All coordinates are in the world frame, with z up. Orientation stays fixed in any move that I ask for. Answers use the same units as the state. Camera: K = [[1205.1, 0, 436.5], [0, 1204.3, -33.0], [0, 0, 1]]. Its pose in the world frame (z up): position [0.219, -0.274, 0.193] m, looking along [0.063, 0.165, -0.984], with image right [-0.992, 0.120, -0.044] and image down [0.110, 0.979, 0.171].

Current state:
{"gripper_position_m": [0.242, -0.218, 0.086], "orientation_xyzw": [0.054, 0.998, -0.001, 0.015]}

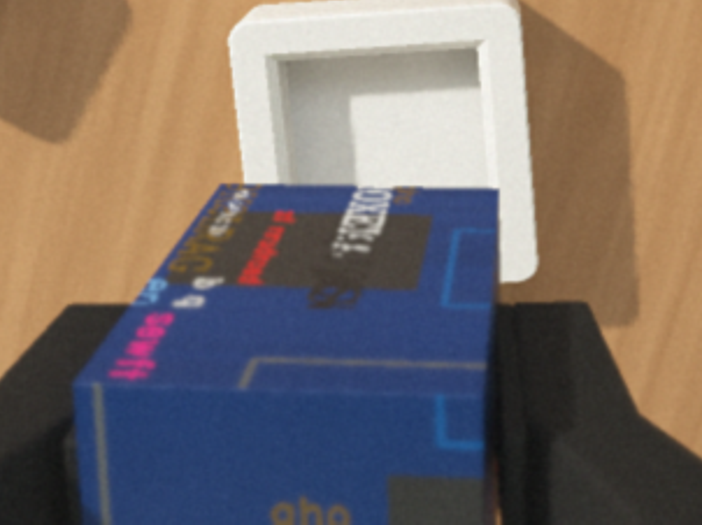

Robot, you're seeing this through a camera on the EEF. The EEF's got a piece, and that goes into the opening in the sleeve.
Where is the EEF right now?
[0.242, -0.218, 0.086]
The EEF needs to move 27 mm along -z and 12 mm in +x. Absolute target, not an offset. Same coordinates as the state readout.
[0.254, -0.218, 0.059]
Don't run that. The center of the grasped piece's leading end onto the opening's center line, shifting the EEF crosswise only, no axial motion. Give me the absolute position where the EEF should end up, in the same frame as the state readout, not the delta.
[0.244, -0.218, 0.086]
